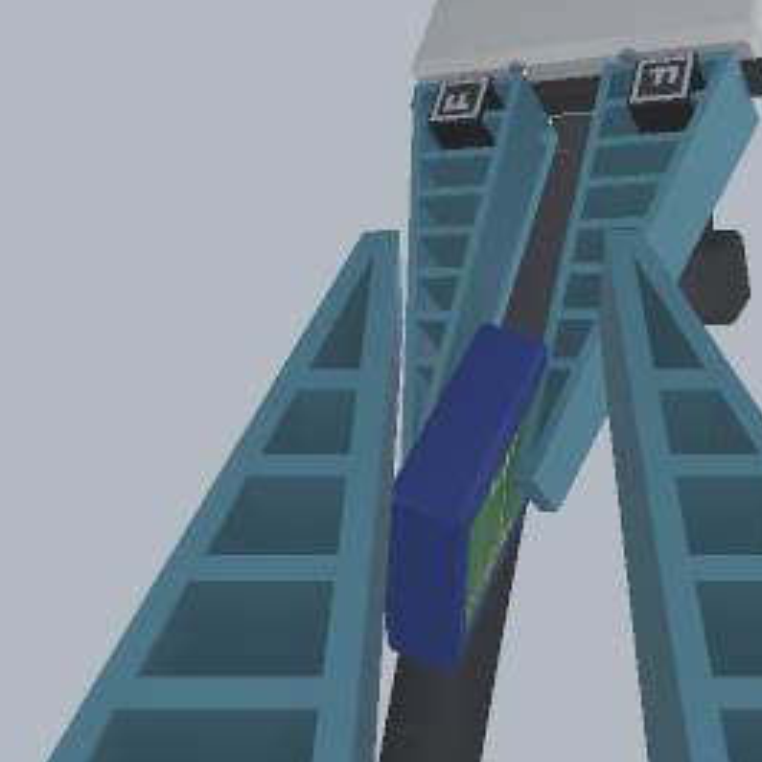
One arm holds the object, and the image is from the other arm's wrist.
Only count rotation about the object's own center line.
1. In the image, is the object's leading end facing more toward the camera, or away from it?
toward
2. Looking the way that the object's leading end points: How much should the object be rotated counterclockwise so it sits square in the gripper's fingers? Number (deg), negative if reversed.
-20.3
